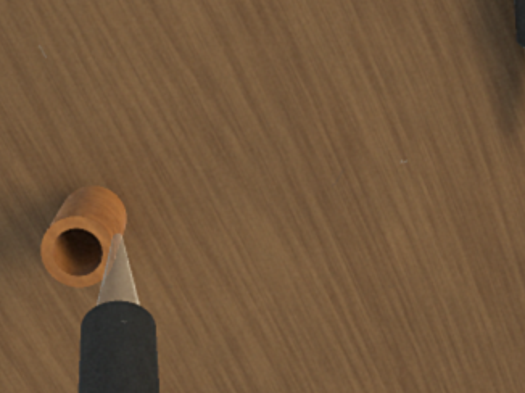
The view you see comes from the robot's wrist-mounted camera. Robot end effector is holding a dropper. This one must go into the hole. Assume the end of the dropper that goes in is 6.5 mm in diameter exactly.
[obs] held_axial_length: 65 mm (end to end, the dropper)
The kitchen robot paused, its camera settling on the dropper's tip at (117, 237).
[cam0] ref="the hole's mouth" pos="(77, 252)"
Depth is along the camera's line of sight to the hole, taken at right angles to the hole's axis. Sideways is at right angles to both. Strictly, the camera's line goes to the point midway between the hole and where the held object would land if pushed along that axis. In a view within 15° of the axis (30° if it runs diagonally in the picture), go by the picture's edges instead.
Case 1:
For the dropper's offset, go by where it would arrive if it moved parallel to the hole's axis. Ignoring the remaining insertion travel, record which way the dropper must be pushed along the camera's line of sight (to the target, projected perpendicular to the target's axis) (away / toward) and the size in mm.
Away, 15.1 mm
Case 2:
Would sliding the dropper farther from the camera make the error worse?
No
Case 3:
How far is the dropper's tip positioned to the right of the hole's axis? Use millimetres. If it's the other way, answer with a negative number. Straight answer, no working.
+4.9
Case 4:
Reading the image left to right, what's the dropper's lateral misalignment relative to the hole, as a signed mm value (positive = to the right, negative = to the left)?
+4.9 mm
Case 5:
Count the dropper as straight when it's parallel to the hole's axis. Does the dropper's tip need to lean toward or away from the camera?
It needs to lean away from the camera.
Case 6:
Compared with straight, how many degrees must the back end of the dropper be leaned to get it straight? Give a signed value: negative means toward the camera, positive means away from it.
-15°
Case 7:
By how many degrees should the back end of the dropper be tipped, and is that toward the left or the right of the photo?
12°, toward the left.
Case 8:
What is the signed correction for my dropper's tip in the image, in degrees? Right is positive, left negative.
12°
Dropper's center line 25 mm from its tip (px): (118, 360)
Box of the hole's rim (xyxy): [52, 228, 102, 276]
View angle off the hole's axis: 21 degrees
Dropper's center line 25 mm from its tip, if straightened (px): (94, 303)
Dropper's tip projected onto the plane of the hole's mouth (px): (134, 187)
